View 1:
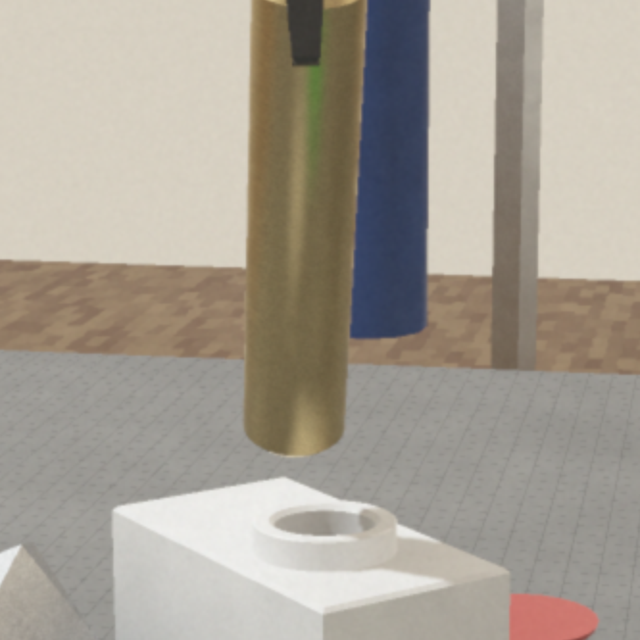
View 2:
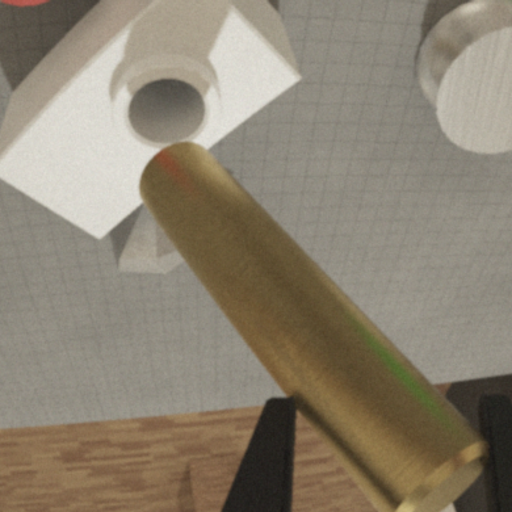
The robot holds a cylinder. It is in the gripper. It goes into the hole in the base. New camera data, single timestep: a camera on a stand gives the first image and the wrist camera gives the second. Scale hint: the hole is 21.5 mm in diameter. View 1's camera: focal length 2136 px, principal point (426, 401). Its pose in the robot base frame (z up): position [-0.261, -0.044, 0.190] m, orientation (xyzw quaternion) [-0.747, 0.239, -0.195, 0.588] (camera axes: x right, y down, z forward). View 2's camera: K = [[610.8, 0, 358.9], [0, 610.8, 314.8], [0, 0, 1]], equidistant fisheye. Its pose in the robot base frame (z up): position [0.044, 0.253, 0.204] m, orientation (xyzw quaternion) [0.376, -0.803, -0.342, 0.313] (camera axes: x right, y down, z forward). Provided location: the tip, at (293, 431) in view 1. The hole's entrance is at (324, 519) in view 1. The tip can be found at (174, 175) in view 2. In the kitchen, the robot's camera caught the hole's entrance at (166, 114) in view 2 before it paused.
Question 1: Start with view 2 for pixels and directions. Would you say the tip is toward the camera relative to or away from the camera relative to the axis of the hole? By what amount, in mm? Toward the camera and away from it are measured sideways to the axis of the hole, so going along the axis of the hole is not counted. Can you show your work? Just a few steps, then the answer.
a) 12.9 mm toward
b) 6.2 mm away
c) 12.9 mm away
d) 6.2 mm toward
View 2: tip at (174, 175), hole at (166, 114)
View 1: tip at (293, 431), hole at (324, 519)
Let g be the gap along the axis, d the offset away from view 2's camera, and s the offset to the right in view 2
s ≈ 1.6 mm
In view 2 it looks 15.8 mm out along the axis: 0.55 g + 0.84 d - 0.01 s = 15.8
In view 1 it looks 18.4 mm out along the axis: 0.96 g + 0.05 d - 0.28 s = 18.4
Solving: g = 19.3 mm, d = 6.2 mm
Final answer: b
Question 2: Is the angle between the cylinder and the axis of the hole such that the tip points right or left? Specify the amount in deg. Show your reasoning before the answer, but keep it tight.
Tip at (174, 175)
50 mm back along its center line: (275, 295)
If it were straight, that would be at (186, 334)
The difference has a component of 91.2 px right
At about 4.93 px/mm, that's 91.2 / 4.93 = 18.5 mm
Its rear end leans asin(18.5 / 50) = 22° that way, so its tip points left
Final answer: 22 degrees left
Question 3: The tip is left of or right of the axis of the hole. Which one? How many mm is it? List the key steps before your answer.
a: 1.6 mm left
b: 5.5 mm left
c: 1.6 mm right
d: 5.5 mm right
Tip at (174, 175), hole at (166, 114)
Gap along the axis ≈ 19.3 mm
Pushed straight in, it lands at (172, 132)
Its miss has a component of 5.6 px right
Scale that way ≈ 3.61 px/mm
Offset = 5.6 / 3.61 = 1.6 mm
Final answer: c
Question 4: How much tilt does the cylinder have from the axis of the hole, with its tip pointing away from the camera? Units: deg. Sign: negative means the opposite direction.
6
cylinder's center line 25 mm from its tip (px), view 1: (297, 331)
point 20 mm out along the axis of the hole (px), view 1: (324, 427)
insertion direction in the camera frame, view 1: [-0.01, 0.97, 0.23]
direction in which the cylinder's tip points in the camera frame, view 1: [-0.06, 0.81, 0.58]
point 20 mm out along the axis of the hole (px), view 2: (167, 158)
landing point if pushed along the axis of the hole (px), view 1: (294, 520)
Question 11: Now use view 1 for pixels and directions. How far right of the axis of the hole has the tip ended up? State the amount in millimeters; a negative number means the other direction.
-6.4
